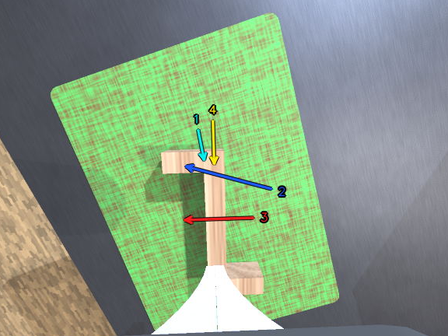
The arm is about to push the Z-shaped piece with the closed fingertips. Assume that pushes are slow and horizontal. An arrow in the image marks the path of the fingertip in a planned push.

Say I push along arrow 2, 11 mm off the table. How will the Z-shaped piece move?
It slides, and turns counterclockwise by about 25° (seen from above).

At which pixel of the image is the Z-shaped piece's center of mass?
(215, 222)

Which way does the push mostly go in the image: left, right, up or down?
left

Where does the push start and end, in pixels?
From (271, 188) to (186, 166)
